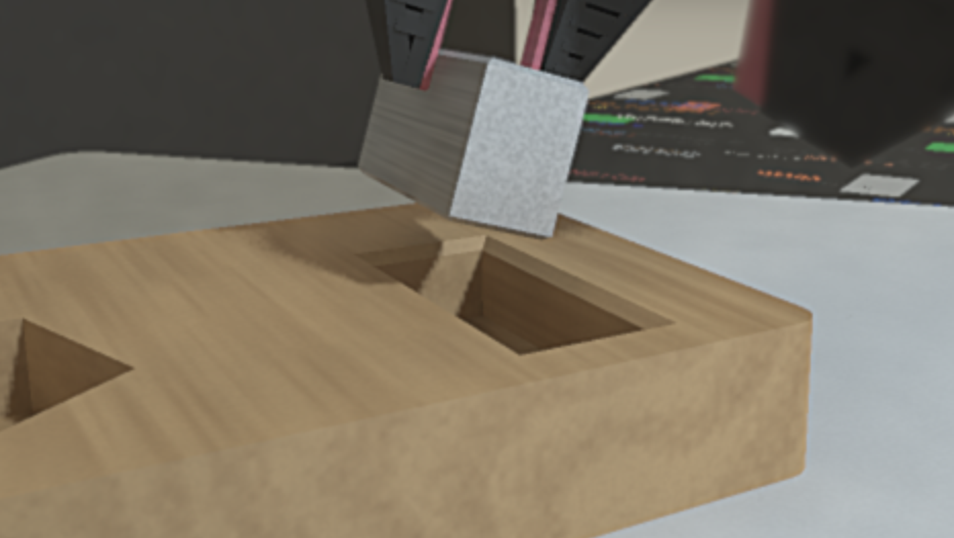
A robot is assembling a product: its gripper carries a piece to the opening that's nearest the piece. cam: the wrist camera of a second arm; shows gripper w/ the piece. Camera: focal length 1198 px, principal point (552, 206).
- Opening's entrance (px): (500, 285)
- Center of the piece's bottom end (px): (444, 204)
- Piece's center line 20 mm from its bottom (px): (474, 85)
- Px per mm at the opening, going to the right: 6.5
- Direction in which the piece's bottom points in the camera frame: [-0.25, 0.97, 0.07]
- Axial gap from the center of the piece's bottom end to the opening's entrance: 9.2 mm
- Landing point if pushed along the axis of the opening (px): (445, 258)
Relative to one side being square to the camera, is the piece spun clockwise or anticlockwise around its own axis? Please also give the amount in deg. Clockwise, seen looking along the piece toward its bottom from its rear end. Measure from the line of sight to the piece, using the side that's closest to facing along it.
Anticlockwise, 21.4 degrees
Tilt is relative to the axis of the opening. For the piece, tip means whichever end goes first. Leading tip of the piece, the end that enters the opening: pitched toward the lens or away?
Toward the lens
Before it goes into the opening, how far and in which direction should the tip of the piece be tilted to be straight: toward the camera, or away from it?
7.9° away from the camera
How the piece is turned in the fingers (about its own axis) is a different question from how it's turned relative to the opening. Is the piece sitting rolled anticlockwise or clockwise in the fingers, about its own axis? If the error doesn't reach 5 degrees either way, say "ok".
Clockwise
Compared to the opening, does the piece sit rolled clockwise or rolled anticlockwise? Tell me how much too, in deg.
Clockwise, 6.6 degrees
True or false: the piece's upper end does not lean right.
false
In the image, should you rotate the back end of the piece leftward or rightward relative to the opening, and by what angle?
Leftward, 15.1°
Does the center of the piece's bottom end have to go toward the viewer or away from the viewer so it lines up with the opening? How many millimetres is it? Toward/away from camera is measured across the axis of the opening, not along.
Toward, 16.1 mm
